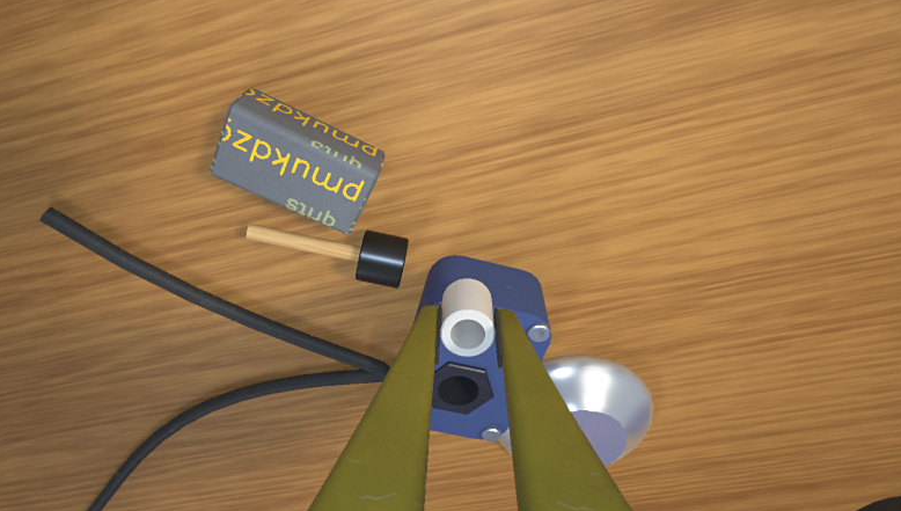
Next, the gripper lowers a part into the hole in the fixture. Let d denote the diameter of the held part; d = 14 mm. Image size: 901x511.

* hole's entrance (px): (458, 391)
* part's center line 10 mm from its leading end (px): (467, 318)
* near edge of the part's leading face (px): (467, 278)
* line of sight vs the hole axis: 46°
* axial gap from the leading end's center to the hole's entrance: 7.4 mm
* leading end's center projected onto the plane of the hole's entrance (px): (466, 285)
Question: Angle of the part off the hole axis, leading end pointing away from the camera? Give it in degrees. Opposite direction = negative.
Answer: 9
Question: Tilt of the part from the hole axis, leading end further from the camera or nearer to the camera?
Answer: further
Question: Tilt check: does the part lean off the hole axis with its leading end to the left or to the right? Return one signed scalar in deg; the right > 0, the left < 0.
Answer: 0
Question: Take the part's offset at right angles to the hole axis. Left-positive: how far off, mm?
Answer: -2.8 mm
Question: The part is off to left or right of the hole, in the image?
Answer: Right
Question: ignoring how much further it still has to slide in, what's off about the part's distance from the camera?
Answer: it's too close
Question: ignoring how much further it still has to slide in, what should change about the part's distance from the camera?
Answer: make it farther
